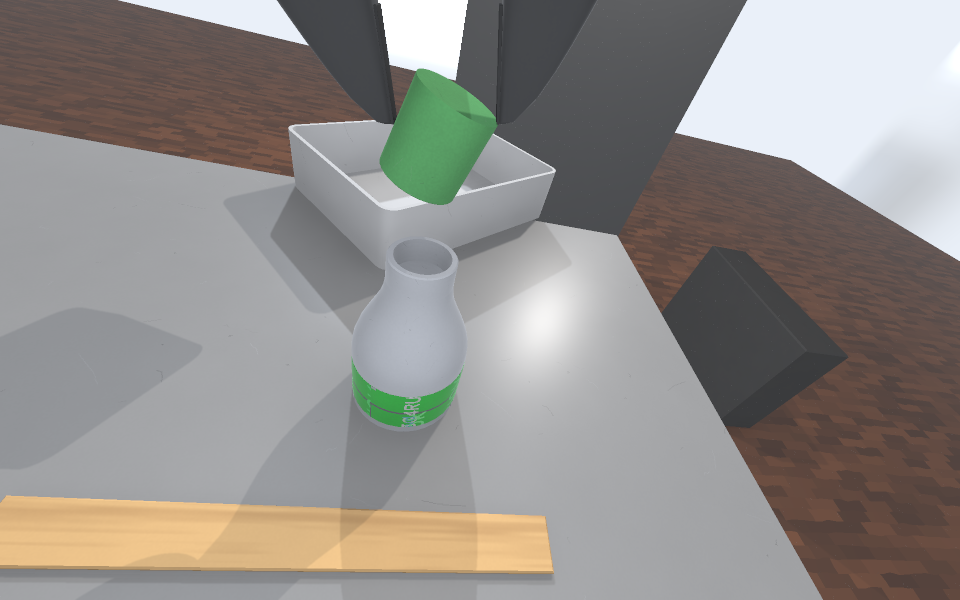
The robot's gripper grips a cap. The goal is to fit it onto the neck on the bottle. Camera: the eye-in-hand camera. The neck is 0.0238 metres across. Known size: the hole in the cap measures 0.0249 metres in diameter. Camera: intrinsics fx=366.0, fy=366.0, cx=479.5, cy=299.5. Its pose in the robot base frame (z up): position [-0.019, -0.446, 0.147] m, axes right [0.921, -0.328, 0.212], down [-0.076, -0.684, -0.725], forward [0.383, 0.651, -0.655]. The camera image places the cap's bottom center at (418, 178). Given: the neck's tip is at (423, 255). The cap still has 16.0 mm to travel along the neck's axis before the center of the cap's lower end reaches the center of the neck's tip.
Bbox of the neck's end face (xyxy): [387, 236, 457, 278]
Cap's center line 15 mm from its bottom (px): (437, 139)
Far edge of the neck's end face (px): (425, 236)
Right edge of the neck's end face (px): (457, 260)
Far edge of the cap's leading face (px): (420, 161)
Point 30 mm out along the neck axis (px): (435, 168)
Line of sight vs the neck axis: 54 degrees
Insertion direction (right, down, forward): [-0.21, 0.73, 0.66]
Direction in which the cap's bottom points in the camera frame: [-0.52, 0.63, 0.58]
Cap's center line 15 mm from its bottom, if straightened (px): (422, 133)
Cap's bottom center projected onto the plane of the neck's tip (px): (413, 218)
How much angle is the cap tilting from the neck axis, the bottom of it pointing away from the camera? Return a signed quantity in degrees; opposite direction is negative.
1
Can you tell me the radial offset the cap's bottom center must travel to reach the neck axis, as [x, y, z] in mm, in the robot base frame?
[-1.6, -22.8, 0.0]
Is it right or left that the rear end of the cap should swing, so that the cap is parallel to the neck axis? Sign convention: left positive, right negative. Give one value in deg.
19
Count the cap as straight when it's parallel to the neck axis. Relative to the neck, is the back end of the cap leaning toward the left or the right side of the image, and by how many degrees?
Toward the right side, 19 degrees
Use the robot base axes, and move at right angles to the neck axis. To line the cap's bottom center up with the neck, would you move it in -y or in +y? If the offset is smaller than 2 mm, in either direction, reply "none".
-y
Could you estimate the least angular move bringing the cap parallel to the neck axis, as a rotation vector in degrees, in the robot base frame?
[-7, -18, 0]
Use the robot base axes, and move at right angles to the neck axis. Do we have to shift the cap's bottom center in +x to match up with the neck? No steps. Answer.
No
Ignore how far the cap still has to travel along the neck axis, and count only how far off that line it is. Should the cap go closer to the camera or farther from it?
Closer
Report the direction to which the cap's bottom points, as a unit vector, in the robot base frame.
[-0.30, 0.11, -0.95]
